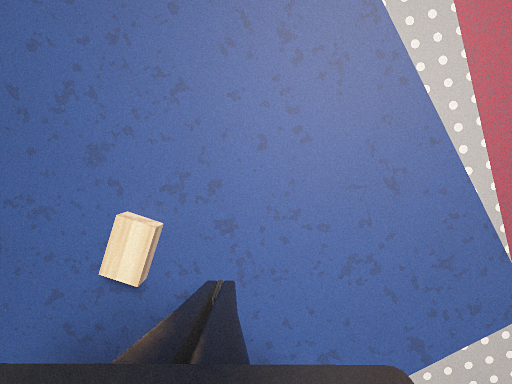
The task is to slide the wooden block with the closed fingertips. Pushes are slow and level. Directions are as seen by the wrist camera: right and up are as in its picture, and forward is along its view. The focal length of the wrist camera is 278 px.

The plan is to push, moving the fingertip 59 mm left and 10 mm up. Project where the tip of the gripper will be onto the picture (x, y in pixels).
[118, 273]

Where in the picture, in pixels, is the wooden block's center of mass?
[132, 248]

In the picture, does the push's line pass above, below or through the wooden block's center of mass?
Below it

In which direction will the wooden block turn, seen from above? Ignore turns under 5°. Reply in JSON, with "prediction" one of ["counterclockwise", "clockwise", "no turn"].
{"prediction": "clockwise"}
